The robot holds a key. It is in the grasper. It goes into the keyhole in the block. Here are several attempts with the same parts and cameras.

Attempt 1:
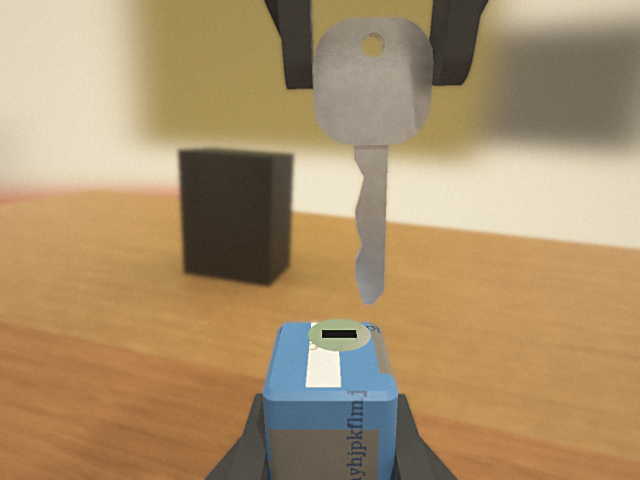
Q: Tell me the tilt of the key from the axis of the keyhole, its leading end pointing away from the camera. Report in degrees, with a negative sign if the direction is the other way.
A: 0

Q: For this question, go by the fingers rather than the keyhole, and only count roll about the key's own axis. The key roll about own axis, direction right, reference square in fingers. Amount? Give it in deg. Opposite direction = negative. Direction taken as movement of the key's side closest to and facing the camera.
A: 0

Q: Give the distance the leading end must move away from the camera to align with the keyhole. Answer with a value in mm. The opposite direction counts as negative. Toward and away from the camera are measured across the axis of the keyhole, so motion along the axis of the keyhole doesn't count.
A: -8
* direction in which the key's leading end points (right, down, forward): [0.02, 0.96, 0.28]
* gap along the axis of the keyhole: 3 mm

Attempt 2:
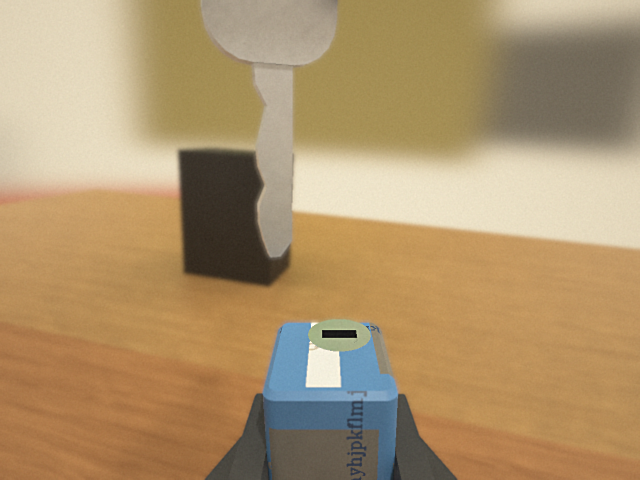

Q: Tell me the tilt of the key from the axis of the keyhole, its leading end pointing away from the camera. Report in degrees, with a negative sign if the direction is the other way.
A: 0

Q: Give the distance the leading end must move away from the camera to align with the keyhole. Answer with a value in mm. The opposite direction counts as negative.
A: -1
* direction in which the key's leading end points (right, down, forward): [-0.02, 0.96, 0.28]
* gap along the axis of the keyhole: 17 mm

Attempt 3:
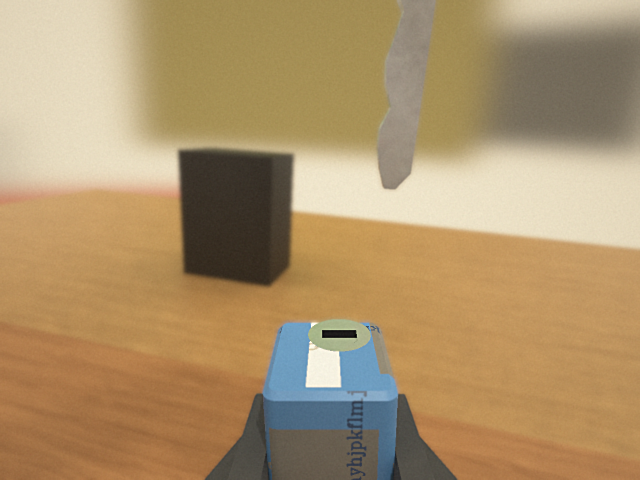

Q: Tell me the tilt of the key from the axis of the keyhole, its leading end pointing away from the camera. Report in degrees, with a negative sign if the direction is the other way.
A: +2

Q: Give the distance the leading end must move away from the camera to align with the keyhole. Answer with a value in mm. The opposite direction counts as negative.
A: +1
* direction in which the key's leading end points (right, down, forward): [-0.06, 0.94, 0.33]
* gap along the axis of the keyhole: 30 mm

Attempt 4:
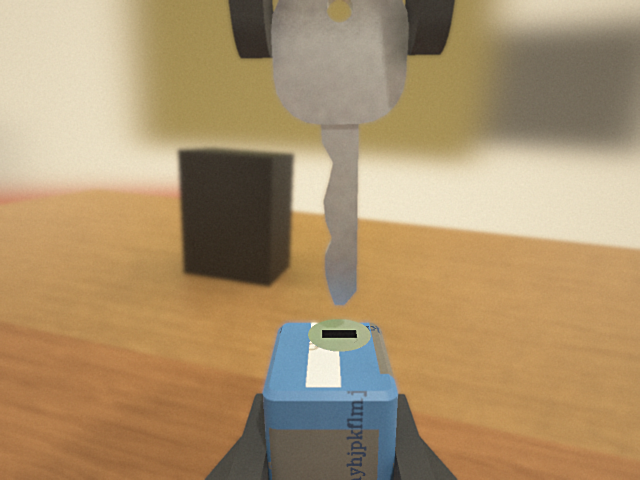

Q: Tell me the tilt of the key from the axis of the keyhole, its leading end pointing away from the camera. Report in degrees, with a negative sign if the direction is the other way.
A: 0

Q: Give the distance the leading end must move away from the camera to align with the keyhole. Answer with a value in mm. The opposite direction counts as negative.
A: 0
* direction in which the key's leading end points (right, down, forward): [0.01, 0.96, 0.28]
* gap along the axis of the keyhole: 7 mm

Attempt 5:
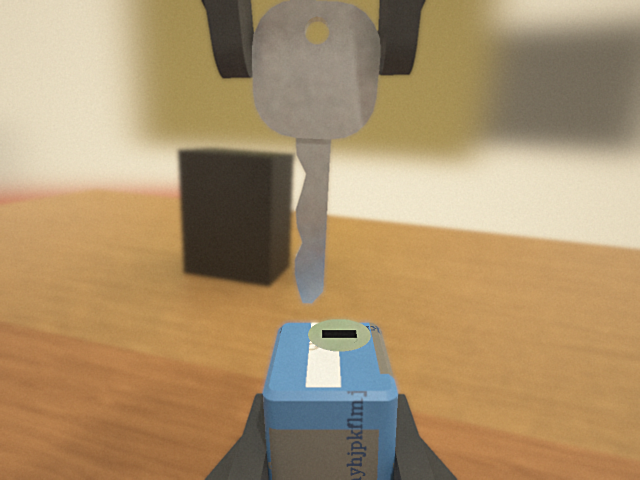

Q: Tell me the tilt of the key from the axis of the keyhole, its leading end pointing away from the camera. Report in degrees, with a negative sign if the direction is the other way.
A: +3

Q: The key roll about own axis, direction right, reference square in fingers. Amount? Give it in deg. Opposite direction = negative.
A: 0

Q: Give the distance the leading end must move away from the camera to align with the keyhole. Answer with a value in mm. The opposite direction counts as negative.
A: -6
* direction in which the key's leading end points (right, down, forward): [-0.04, 0.95, 0.32]
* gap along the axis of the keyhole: 5 mm

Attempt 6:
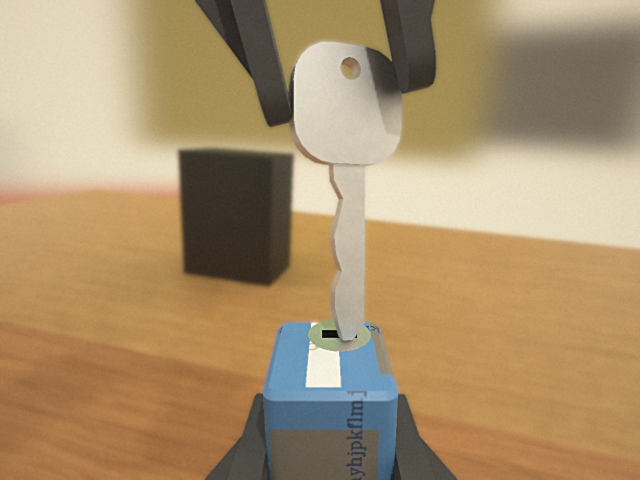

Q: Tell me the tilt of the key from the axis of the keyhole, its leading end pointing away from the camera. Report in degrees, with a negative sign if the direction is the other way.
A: -13

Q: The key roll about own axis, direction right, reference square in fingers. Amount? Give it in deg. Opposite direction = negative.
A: +21

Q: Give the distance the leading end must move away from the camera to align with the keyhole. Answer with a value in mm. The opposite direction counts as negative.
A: +2
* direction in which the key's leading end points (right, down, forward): [0.00, 1.00, 0.06]
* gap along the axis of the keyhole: 1 mm

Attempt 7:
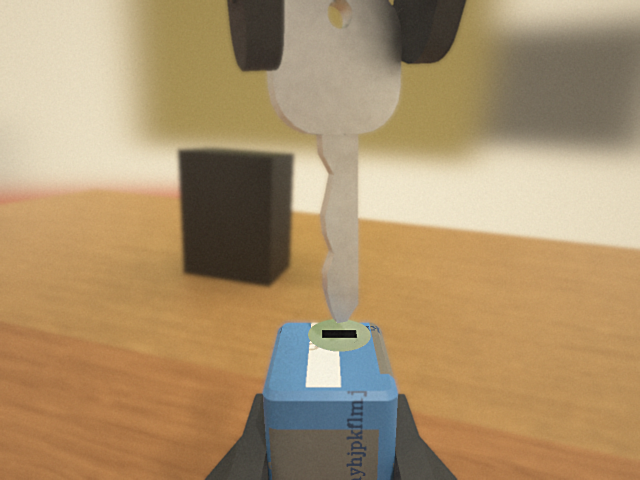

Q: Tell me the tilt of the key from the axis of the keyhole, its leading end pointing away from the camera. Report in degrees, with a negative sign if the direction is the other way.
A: -1

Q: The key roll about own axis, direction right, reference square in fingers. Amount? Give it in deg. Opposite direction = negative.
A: 0

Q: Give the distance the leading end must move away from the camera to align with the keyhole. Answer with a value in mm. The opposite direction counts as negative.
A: +4
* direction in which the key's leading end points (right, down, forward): [0.03, 0.97, 0.26]
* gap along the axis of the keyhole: 5 mm

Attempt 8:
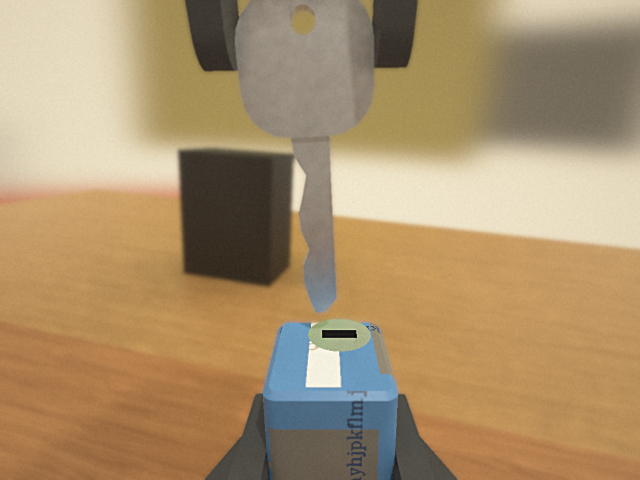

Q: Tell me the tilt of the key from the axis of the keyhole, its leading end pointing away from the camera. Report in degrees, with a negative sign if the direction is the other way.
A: +3

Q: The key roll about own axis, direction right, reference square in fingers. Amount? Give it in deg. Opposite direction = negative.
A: 0

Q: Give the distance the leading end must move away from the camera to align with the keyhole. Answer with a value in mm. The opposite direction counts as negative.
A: -1
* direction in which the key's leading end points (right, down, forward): [0.05, 0.94, 0.32]
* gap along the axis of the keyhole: 5 mm
